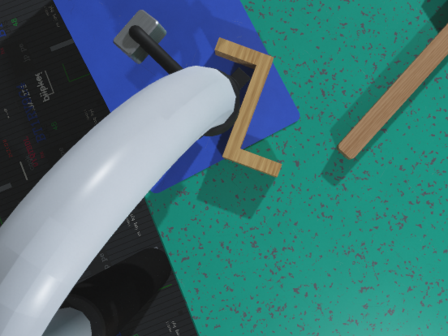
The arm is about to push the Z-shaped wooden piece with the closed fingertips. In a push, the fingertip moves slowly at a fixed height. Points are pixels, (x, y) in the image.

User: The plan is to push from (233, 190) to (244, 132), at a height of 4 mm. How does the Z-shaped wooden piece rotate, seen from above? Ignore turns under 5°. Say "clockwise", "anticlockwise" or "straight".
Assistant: straight
